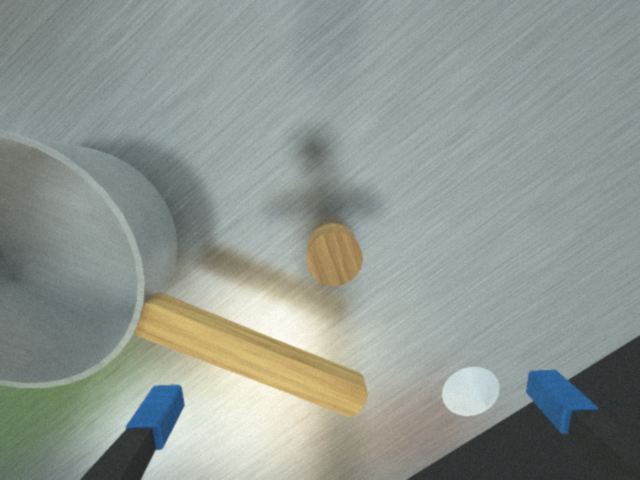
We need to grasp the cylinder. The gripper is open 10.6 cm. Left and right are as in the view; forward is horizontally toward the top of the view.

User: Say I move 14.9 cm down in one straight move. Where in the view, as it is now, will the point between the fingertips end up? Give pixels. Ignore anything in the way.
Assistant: [331, 251]

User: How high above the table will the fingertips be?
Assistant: -0.5 cm

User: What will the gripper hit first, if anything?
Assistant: The table

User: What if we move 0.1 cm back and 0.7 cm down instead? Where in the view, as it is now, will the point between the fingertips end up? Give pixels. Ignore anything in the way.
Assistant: [353, 376]

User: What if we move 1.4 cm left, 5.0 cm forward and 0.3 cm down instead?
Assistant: [308, 229]

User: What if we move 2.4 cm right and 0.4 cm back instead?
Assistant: [431, 399]

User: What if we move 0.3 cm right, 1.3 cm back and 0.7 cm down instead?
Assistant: [362, 405]

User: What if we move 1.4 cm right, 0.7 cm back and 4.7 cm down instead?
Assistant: [374, 330]

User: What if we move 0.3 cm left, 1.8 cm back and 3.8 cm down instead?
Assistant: [337, 366]

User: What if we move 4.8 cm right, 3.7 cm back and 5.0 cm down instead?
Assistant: [441, 383]

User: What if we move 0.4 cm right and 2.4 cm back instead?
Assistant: [366, 451]
